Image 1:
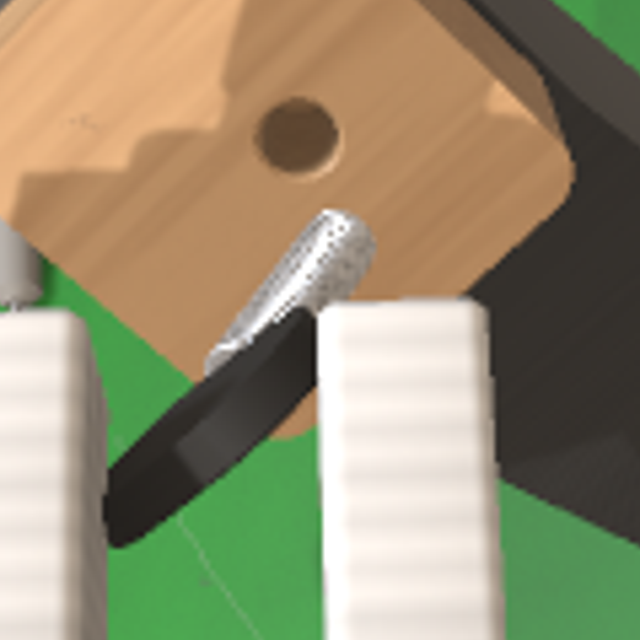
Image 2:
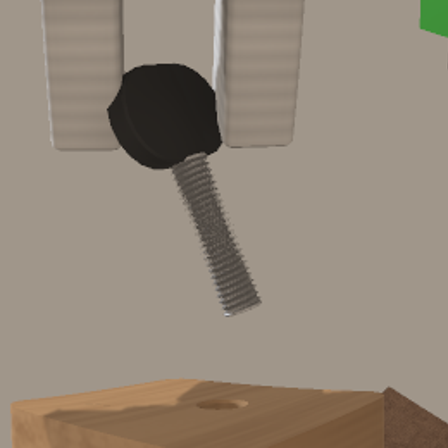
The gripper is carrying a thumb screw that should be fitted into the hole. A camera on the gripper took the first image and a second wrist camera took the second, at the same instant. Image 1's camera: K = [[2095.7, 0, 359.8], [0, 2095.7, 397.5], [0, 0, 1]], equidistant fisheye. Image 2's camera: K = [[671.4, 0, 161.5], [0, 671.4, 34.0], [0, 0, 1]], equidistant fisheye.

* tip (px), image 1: x=341, y=242
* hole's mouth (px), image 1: x=299, y=140
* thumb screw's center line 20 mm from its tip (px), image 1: x=240, y=382
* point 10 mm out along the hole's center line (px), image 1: x=300, y=193
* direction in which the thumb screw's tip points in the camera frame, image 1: [0.28, -0.47, 0.84]
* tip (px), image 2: x=243, y=309
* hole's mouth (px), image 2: x=222, y=404
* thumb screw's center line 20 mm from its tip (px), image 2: x=186, y=157
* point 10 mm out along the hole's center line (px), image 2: x=220, y=326
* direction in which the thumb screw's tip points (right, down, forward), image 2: [0.34, 0.89, -0.29]
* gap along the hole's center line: 12.2 mm
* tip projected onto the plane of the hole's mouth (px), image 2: x=246, y=407
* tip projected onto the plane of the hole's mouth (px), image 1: x=336, y=174
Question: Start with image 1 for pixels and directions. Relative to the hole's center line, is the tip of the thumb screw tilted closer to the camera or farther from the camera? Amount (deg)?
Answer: 1° closer
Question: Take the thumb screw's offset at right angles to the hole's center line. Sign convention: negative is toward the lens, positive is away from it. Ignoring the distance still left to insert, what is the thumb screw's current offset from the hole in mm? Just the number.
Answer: 2.8
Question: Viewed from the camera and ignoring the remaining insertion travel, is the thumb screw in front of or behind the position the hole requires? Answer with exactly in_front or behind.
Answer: behind
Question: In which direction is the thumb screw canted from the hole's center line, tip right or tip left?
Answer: right
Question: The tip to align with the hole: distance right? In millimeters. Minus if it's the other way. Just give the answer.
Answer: -2.5
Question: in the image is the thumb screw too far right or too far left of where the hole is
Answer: too far right
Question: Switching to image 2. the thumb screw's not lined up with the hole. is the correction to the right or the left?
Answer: to the left
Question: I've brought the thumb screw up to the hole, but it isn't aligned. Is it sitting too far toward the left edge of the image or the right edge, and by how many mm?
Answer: The right edge, 2.9 mm
